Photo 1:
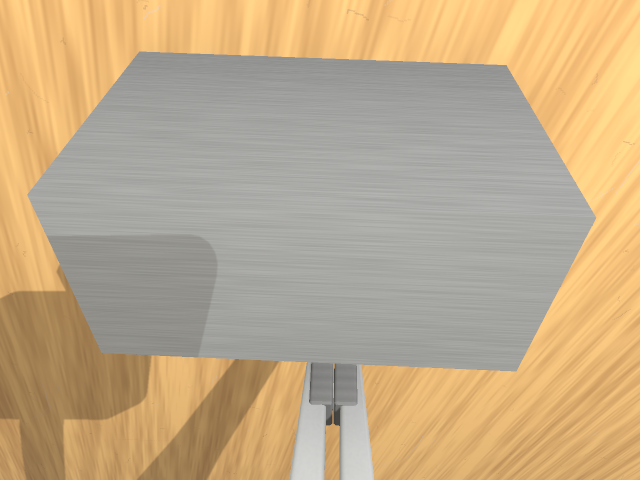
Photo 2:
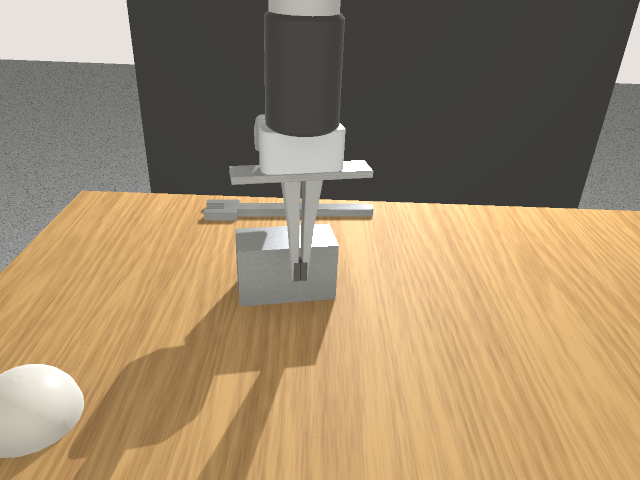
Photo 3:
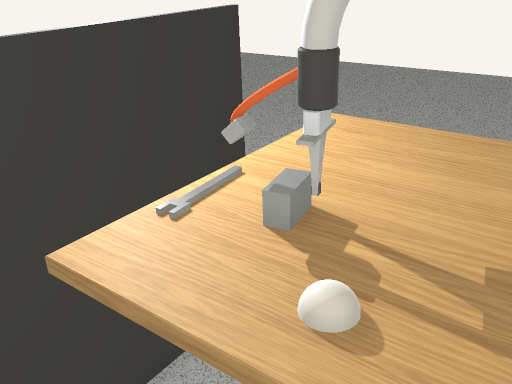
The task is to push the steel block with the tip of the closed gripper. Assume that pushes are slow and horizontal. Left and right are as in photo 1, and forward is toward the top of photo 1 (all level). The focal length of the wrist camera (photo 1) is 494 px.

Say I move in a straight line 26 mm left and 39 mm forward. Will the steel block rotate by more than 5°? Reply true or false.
true

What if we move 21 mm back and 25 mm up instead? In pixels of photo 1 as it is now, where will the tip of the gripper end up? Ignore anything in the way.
[331, 478]

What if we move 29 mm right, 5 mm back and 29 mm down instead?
[426, 287]
